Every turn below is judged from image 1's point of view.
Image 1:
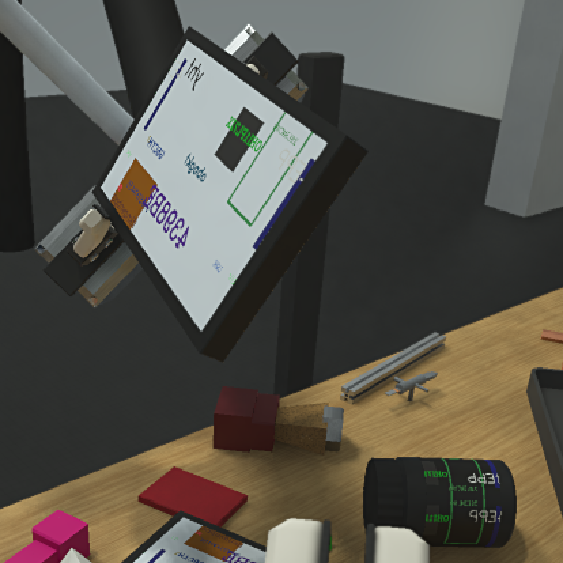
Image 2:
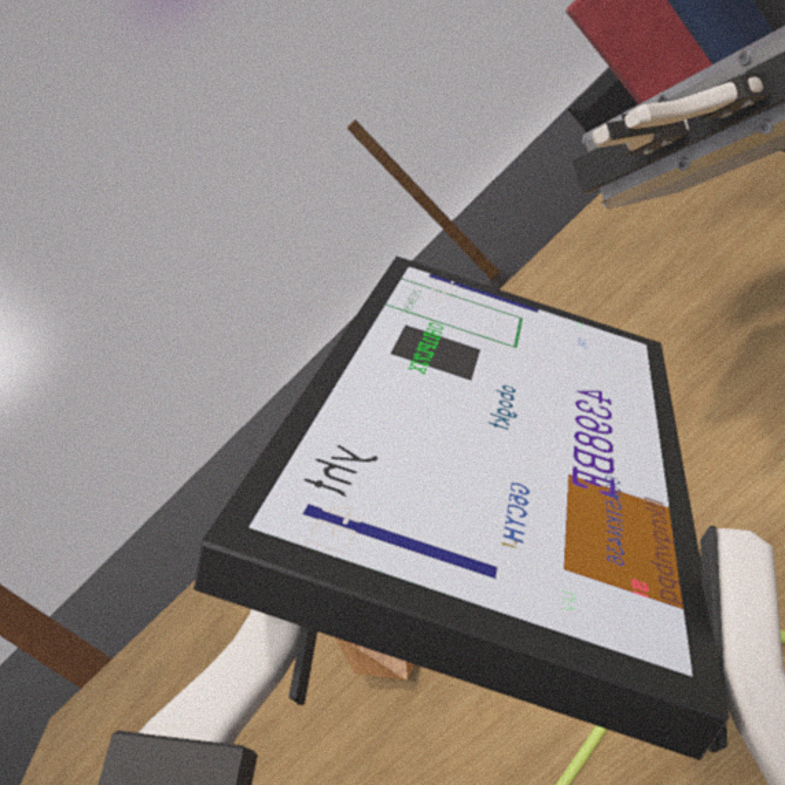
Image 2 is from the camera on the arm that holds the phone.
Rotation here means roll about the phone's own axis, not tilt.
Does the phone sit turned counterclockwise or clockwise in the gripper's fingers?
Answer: counterclockwise

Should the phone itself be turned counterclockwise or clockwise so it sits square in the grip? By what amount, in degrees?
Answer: clockwise, 15°
